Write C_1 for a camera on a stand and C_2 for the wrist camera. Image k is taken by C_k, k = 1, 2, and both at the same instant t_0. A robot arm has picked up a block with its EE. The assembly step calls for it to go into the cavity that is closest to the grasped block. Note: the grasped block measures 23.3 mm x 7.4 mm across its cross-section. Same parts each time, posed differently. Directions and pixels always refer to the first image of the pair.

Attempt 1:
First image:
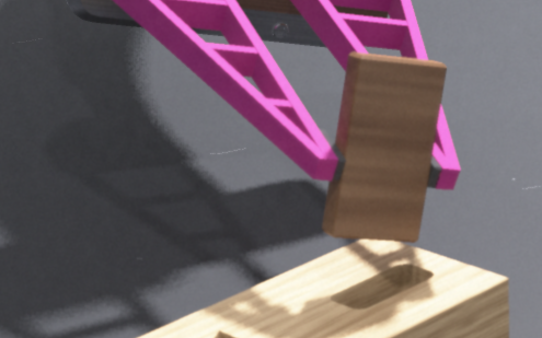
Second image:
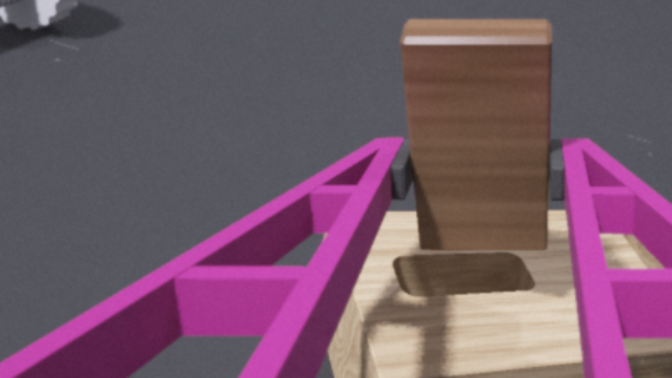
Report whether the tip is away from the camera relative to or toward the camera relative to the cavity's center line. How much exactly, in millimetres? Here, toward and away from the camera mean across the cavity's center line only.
away, 3 mm

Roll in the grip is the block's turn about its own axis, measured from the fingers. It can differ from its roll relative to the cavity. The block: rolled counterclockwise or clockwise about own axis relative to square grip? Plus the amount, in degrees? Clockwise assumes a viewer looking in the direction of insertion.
0°

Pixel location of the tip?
(369,237)

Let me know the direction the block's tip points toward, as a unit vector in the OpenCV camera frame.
[-0.13, 0.97, 0.22]

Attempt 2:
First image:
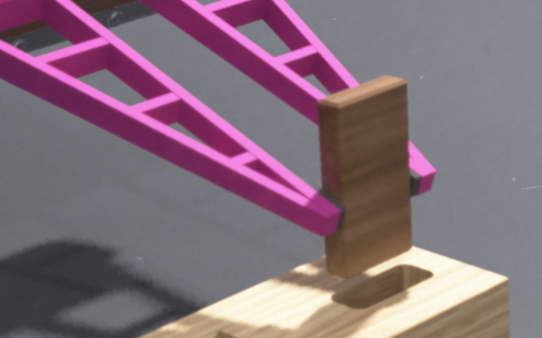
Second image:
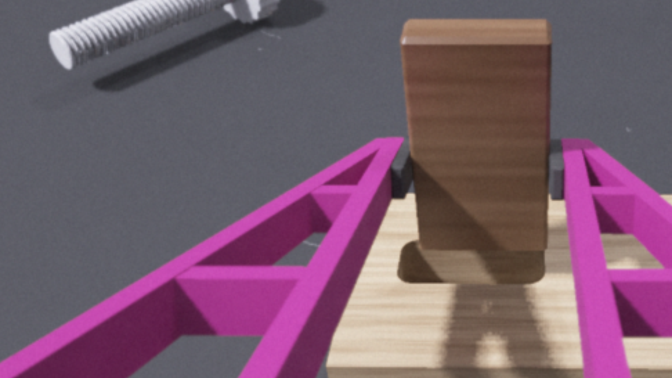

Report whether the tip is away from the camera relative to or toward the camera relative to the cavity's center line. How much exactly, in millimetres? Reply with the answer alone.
toward, 1 mm

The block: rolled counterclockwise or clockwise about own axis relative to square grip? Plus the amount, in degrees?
0°

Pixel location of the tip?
(369,262)

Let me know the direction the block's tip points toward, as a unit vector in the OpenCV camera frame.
[0.08, 0.91, 0.41]

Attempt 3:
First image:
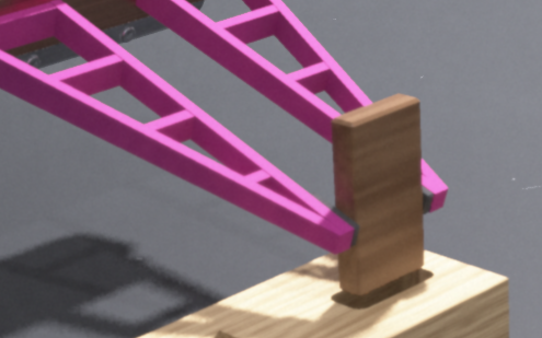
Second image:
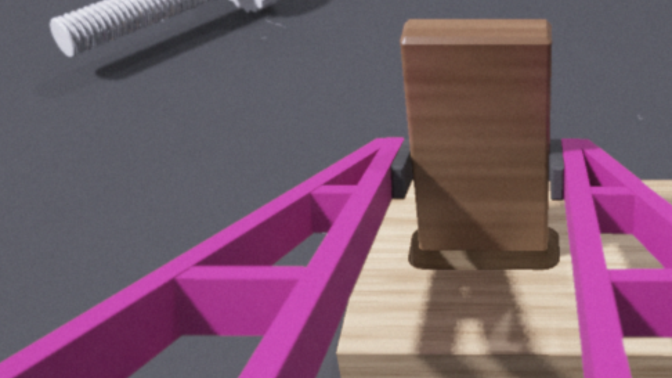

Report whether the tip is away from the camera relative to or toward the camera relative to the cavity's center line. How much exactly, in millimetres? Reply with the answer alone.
0 mm

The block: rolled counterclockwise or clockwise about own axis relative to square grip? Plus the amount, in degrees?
0°

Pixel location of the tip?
(382,279)

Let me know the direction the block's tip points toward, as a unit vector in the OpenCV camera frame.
[0.08, 0.91, 0.41]

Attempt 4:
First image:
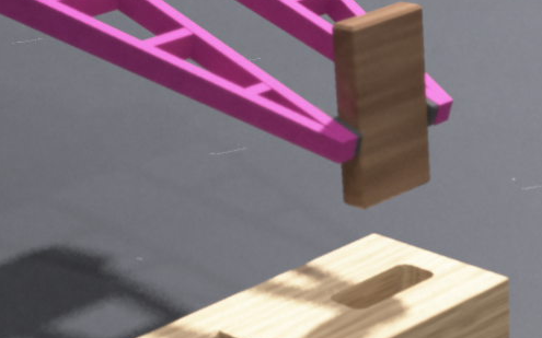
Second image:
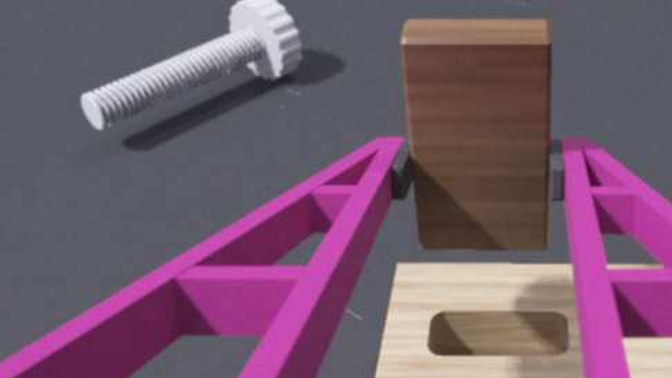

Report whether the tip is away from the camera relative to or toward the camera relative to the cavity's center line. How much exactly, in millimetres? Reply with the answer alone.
away, 1 mm

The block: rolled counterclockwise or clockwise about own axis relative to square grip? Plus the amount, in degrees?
0°

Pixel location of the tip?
(387,193)

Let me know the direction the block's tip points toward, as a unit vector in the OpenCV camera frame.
[0.10, 0.92, 0.39]

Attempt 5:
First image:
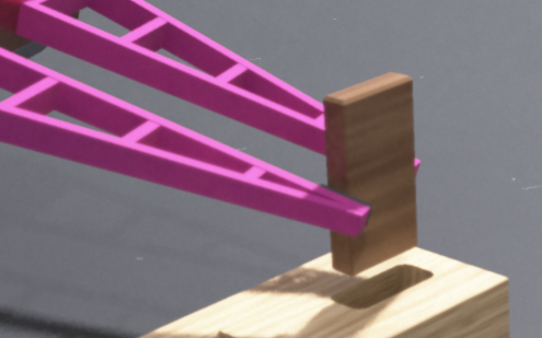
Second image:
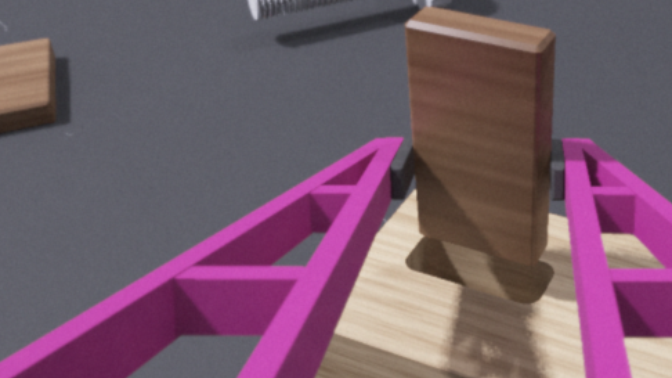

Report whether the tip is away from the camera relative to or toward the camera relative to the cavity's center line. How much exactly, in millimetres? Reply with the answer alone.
0 mm

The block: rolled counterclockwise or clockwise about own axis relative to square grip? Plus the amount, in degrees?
clockwise, 22°

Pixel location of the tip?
(375,259)

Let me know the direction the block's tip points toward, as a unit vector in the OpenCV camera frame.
[0.08, 0.91, 0.41]
